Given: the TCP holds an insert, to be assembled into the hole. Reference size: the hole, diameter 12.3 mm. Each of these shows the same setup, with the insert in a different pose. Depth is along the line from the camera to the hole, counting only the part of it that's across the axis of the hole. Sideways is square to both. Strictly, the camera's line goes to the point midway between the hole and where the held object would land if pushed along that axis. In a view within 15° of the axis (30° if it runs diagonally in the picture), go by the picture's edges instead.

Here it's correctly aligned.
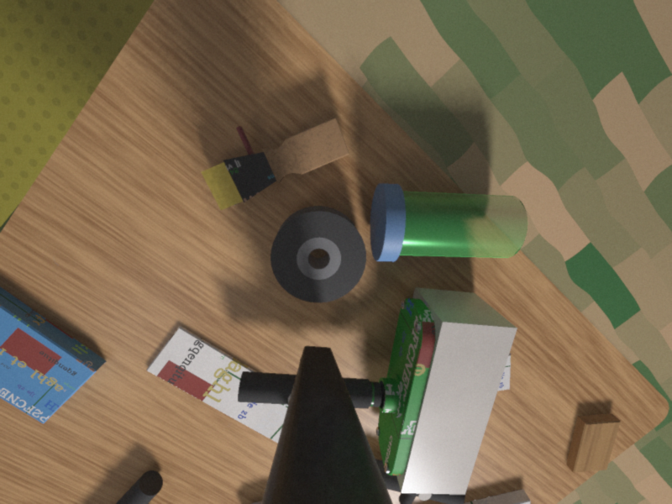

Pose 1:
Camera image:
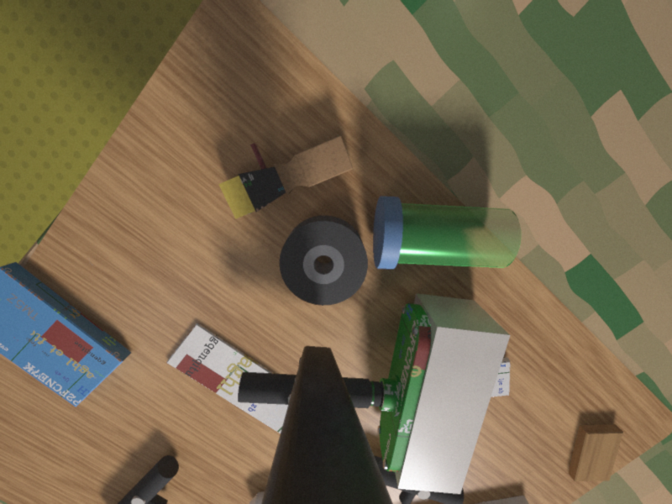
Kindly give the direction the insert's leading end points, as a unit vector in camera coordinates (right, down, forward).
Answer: [0.99, 0.09, 0.09]

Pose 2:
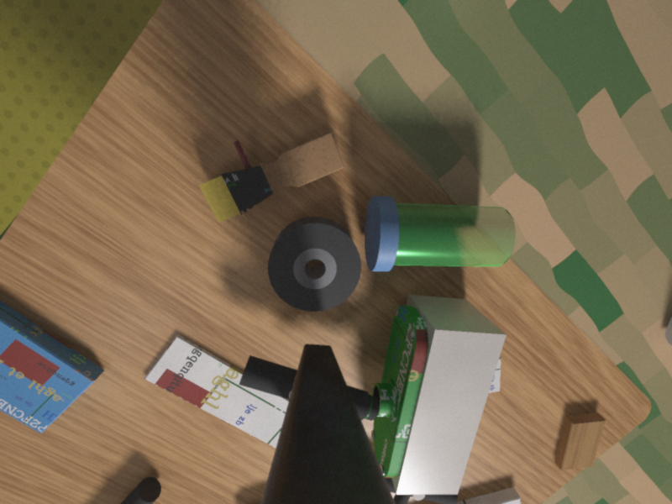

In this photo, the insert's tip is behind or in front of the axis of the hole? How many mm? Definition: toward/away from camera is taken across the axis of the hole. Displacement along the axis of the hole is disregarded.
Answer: 0.9 mm in front

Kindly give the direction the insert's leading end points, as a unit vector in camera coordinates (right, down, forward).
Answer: [0.92, 0.35, 0.16]

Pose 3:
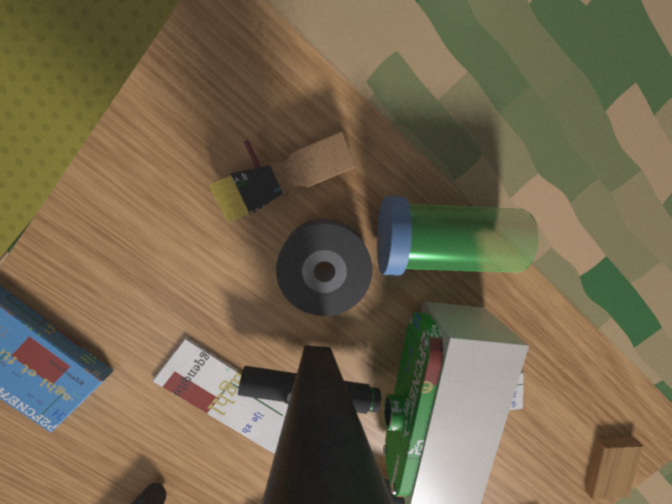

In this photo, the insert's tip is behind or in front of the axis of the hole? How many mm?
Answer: 1.6 mm behind

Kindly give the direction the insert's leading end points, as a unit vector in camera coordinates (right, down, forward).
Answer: [0.98, 0.18, 0.07]

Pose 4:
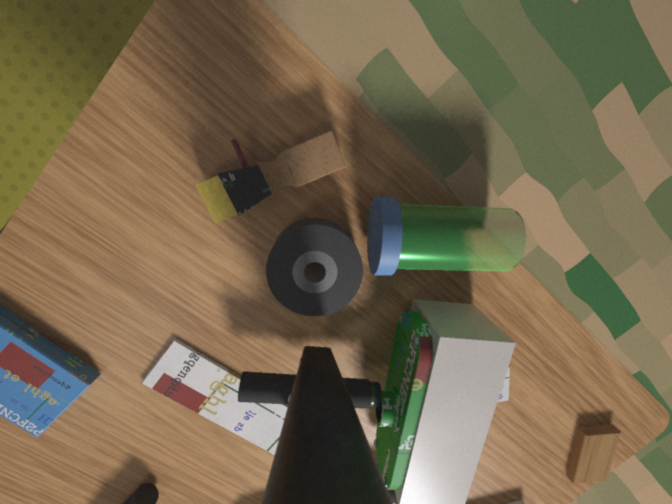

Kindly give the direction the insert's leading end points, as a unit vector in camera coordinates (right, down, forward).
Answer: [0.99, 0.10, 0.10]

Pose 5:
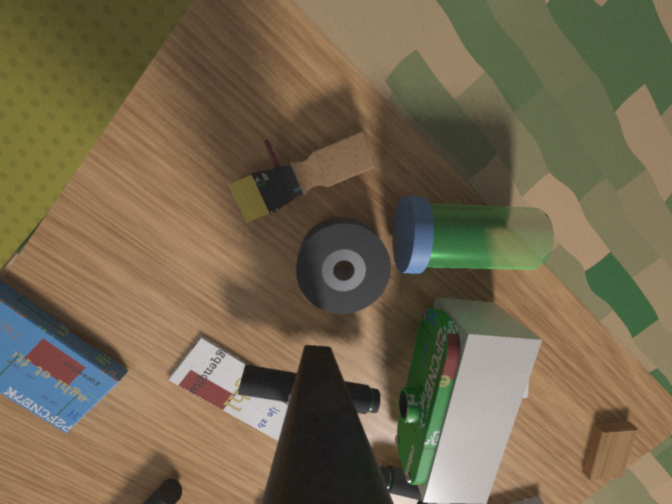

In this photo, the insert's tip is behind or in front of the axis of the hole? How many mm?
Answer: 1.4 mm behind

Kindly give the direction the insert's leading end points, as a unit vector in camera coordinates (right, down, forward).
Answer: [0.97, 0.22, 0.14]
